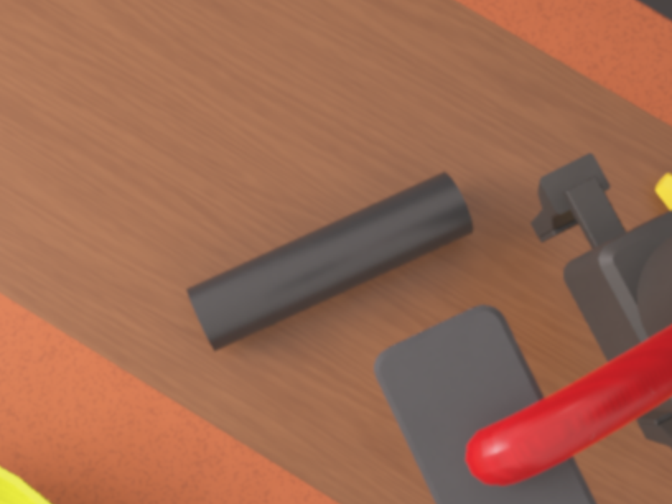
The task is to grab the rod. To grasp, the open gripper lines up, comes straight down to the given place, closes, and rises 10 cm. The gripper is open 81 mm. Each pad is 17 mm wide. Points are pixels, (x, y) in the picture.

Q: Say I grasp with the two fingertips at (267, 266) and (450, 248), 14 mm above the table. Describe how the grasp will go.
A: A finger hits the rod on the way in.
